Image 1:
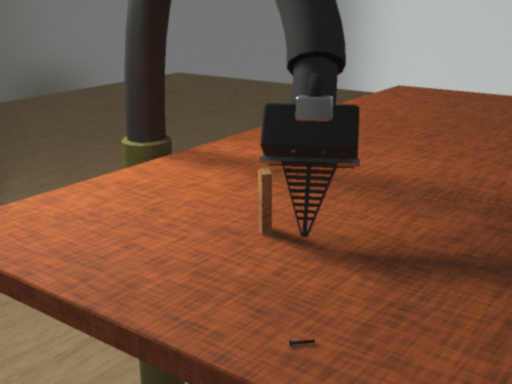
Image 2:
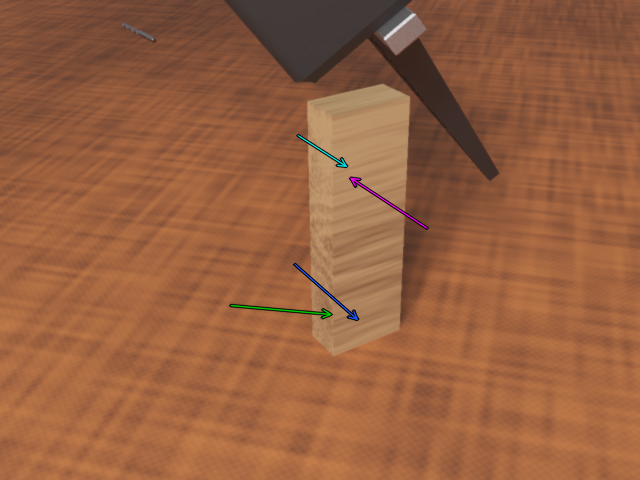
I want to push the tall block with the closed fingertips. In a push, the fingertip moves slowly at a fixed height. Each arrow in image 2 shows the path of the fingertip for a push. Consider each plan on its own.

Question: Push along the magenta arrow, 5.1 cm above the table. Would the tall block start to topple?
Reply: Yes

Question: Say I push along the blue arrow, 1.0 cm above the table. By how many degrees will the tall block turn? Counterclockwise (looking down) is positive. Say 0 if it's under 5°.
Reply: 59

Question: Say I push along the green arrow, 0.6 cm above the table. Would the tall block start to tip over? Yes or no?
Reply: No
